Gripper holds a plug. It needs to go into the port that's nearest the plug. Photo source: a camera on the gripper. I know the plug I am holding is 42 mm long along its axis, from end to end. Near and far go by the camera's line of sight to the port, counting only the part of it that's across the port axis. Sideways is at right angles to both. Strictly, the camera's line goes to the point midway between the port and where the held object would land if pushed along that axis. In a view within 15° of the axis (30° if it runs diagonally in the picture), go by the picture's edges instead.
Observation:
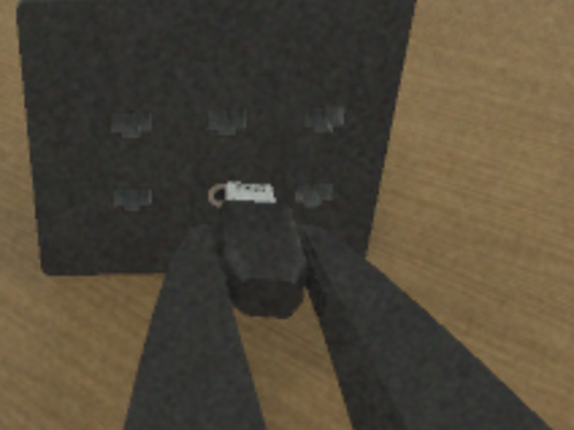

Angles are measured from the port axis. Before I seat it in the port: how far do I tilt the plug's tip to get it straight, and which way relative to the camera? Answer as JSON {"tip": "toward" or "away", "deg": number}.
{"tip": "toward", "deg": 11}
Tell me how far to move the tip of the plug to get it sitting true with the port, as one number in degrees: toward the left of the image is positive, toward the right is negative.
4°
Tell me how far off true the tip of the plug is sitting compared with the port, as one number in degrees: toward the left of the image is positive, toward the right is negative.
-4°
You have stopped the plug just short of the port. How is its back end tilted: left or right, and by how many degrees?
Left, 4°
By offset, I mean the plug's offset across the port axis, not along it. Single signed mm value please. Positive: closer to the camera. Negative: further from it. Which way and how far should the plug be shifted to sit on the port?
4.7
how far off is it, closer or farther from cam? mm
farther, 4.7 mm
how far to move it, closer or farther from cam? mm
closer, 4.7 mm
